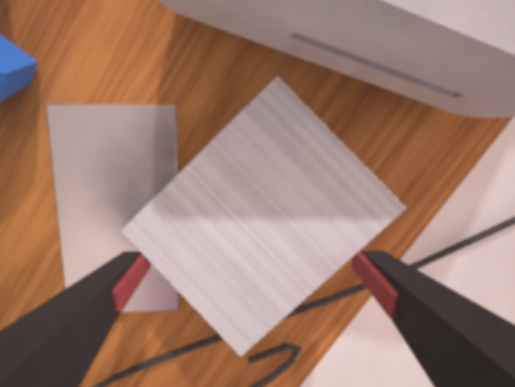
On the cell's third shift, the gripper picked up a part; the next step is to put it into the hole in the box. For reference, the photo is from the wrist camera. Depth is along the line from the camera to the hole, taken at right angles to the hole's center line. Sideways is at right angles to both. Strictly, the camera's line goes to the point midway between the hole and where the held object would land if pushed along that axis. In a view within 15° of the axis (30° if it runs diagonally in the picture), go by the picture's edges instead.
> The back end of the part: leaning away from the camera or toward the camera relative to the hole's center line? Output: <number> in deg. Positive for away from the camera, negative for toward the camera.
-15

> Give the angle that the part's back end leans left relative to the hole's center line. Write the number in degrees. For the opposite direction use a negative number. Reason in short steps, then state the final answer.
Leading end at [339, 142]
50 mm back along its center line: [214, 260]
If it were straight, that would be at [281, 296]
The difference has a component of 71.0 px left
At about 3.28 px/mm, that's 71.0 / 3.28 = 21.6 mm
Its back end leans asin(21.6 / 50) = 26° that way, so its leading end points right
Answer: 26

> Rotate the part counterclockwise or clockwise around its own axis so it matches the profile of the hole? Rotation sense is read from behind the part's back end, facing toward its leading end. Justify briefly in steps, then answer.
Across its leading end, its midline runs from [276, 77] to [403, 207]
Matched to the hole, that would run from [281, 71] to [390, 204]
So it's rolled about 14° counterclockwise
Answer: clockwise

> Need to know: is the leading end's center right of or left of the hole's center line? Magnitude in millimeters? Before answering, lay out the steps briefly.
Leading end at [339, 142], hole at [378, 67]
Gap along the axis ≈ 21.7 mm
Pushed straight in, it lands at [368, 64]
Its miss has a component of 10.5 px left
Scale that way ≈ 3.93 px/mm
Offset = 10.5 / 3.93 = 2.7 mm
Answer: left, 2.7 mm

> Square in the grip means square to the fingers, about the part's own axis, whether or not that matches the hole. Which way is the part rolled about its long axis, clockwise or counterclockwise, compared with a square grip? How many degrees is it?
clockwise, 3°

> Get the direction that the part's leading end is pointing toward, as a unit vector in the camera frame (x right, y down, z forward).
[0.72, -0.69, -0.09]

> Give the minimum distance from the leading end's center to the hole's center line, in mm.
2.7 mm
